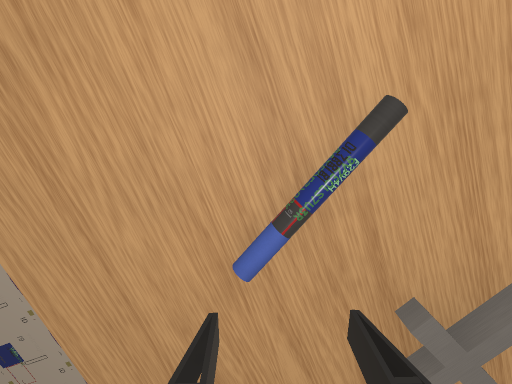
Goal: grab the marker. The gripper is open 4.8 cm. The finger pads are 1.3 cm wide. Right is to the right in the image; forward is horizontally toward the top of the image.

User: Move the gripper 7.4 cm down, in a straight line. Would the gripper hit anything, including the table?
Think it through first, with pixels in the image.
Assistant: Path of the gripper's tip: (284, 326) to (269, 238)
Height above the table: 8.4 cm to 1.1 cm
Nothing is in the way.
Answer: No.

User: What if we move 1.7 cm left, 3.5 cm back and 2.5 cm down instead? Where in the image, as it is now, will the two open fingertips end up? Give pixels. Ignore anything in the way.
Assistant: (193, 349) and (290, 346)

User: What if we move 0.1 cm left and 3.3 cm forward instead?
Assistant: (210, 246) and (353, 244)
